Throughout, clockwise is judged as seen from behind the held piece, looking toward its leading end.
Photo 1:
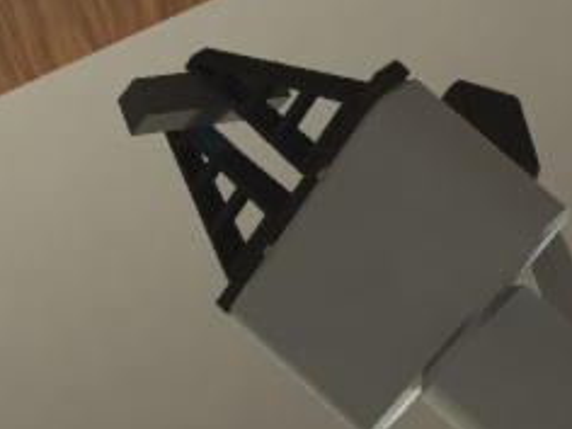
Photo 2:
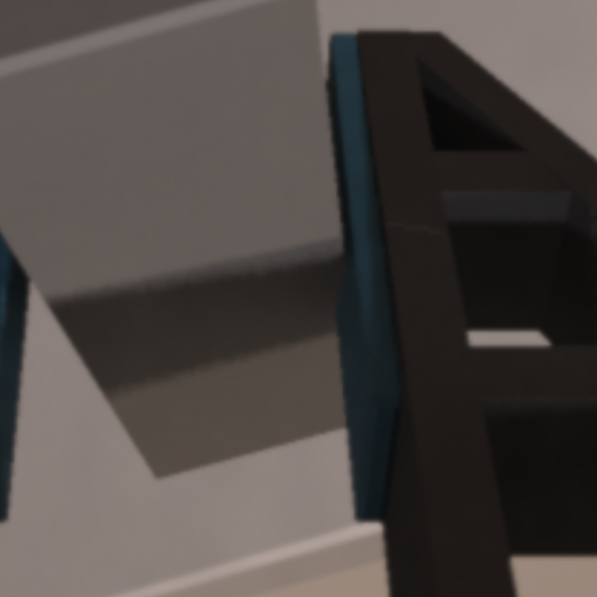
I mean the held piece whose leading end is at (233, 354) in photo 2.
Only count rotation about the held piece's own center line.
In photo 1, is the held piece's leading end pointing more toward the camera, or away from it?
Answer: Toward
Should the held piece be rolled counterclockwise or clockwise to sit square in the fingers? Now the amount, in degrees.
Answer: 13.8° clockwise
